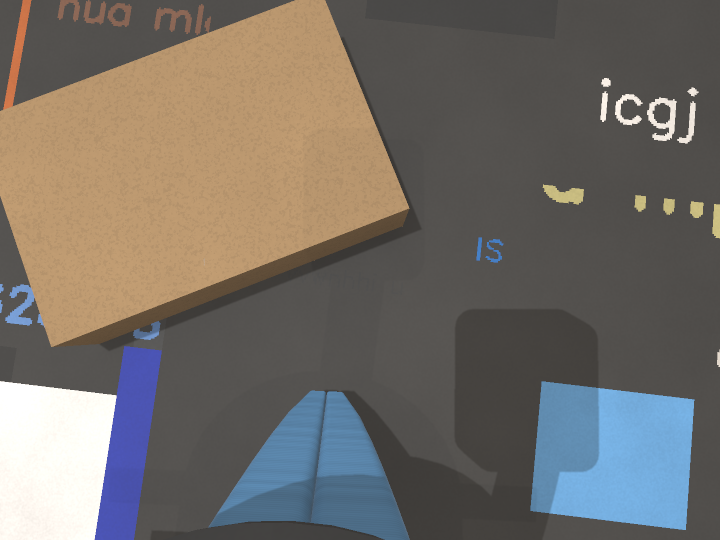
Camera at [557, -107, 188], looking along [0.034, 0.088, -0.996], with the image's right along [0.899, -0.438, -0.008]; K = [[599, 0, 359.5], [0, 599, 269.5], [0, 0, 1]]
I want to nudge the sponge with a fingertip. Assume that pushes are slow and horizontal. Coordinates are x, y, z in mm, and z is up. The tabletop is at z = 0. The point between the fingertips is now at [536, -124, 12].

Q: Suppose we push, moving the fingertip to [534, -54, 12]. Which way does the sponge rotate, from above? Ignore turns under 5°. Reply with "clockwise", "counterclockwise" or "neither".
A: neither
